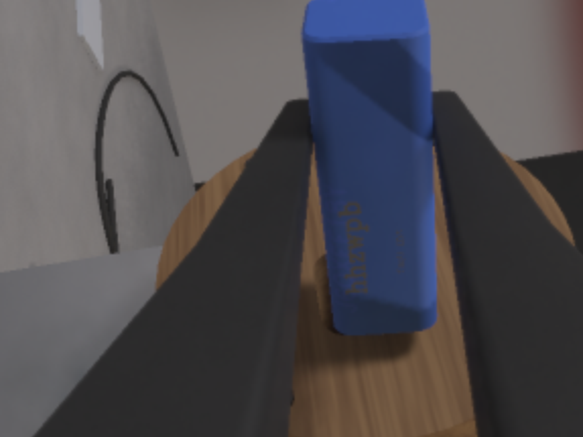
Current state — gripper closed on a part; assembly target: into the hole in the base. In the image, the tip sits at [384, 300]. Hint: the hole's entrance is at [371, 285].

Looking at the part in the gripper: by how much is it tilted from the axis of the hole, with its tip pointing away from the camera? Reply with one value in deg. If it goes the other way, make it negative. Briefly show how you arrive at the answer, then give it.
Tip at [384, 300]
50 mm back along its center line: [373, 130]
If it were straight, that would be at [378, 152]
The difference has a component of 25.1 px farther from the camera
At about 2.92 px/mm, that's 25.1 / 2.92 = 8.6 mm
Its back end leans asin(8.6 / 50) = 10° that way, so its tip points closer to the camera
=> -10

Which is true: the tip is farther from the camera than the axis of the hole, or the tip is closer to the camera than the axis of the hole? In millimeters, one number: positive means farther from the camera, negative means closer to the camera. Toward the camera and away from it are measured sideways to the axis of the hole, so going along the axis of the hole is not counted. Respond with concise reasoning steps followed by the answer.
Tip at [384, 300], hole at [371, 285]
Gap along the axis ≈ 5.5 mm
Pushed straight in, it lands at [385, 313]
Its miss has a component of 29.0 px closer to the camera
Scale that way ≈ 3.01 px/mm
Offset = 29.0 / 3.01 = 9.6 mm
=> -9.6

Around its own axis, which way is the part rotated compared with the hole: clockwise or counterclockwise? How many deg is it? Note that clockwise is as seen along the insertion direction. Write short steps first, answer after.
Across its tip, its midline runs from [337, 302] to [431, 297]
Matched to the hole, that would run from [338, 308] to [430, 291]
So it's rolled about 9° clockwise
=> clockwise, 9°

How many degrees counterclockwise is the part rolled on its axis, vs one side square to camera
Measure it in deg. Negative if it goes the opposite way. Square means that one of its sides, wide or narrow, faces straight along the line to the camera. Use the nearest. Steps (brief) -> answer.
Across its tip, its midline runs from [337, 302] to [431, 297]
Square to the camera, that would run from [337, 303] to [431, 296]
So it's rolled about 1° clockwise
=> -1
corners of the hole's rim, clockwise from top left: [310, 254], [412, 237], [437, 318], [324, 340]
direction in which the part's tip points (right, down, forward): [0.04, 0.87, 0.49]
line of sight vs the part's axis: 48°
